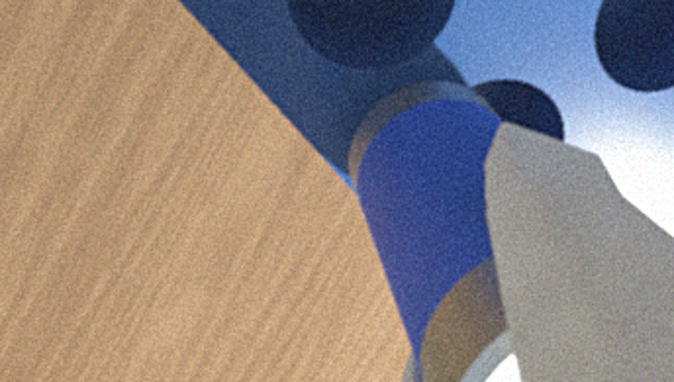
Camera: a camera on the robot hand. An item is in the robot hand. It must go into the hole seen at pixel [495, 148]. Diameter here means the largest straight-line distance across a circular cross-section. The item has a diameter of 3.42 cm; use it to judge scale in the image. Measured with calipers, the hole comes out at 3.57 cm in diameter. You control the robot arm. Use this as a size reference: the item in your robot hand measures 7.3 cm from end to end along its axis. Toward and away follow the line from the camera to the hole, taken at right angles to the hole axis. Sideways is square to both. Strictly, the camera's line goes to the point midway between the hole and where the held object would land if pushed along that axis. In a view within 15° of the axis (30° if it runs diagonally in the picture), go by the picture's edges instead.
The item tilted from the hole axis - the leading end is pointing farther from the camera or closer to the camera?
Closer
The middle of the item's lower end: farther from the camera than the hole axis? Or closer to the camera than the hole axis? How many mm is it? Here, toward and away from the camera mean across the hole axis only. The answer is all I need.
Closer, 13.0 mm
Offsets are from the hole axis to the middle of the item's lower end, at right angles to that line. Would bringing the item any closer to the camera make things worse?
Yes
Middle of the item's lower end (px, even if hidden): (424,148)
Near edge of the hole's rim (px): (463,91)
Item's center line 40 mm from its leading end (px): (486,259)
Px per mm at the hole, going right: 4.3
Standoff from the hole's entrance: 4.5 mm
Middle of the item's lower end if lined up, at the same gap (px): (501,157)
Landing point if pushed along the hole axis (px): (419,138)
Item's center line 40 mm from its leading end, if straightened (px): (478,257)
